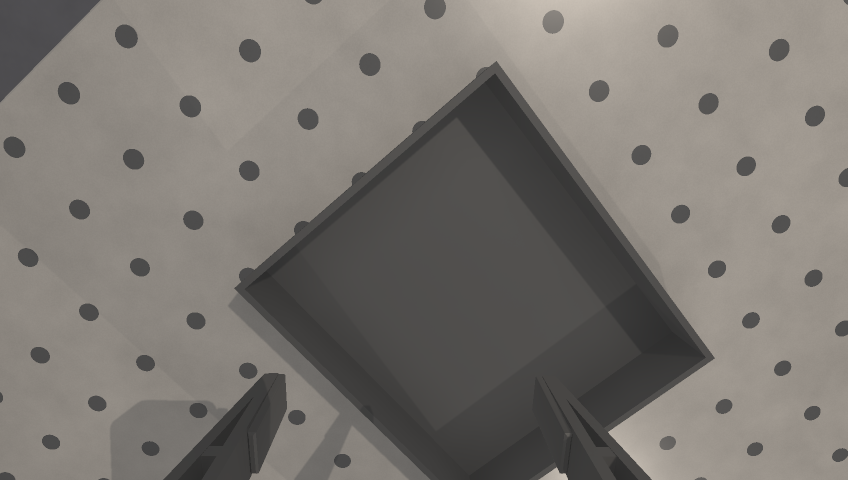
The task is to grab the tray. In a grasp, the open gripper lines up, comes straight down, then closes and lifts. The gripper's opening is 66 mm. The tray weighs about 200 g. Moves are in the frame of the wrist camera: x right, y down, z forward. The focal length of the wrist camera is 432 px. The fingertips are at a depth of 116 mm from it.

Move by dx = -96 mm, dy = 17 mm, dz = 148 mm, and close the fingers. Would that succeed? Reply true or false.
false
